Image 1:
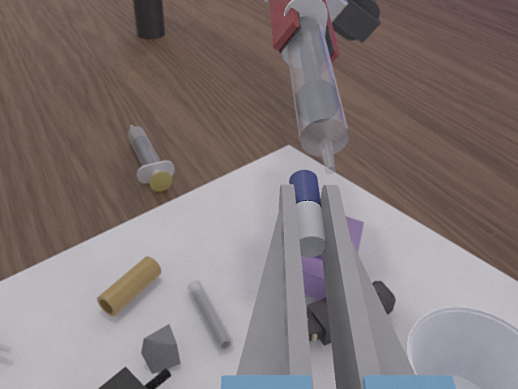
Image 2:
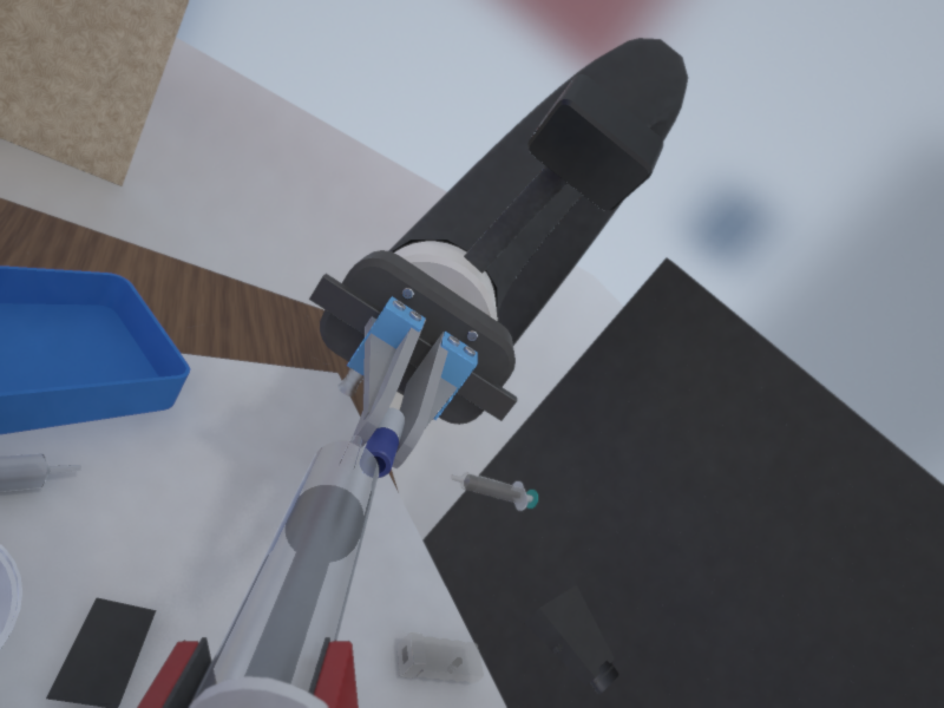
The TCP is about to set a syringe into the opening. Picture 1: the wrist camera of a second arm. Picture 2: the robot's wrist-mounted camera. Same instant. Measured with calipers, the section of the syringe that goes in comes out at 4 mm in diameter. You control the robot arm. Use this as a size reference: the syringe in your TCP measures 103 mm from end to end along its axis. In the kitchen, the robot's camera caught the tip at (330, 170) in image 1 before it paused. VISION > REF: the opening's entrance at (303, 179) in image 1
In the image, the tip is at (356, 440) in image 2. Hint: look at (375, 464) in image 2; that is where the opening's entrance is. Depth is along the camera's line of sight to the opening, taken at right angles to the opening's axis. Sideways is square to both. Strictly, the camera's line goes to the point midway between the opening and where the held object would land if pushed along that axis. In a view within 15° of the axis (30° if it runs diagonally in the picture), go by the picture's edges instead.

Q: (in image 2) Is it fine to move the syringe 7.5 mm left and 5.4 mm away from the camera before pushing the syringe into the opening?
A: Not yet. That move goes the wrong way. Swing the syringe's back end 2 degrees left, pivoting on its tip. Shift the syringe 7.5 mm right and 5.4 mm away from the camera. Then guide it straight in.
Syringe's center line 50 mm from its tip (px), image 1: (313, 82)
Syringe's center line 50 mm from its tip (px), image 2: (309, 566)
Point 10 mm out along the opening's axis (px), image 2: (368, 484)
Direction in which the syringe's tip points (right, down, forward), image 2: [-0.03, -0.32, 0.95]
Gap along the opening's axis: 0.2 mm
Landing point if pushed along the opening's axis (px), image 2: (356, 439)
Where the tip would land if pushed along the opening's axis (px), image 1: (330, 171)
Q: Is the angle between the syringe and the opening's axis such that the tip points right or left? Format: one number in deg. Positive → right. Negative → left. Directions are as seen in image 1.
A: +1
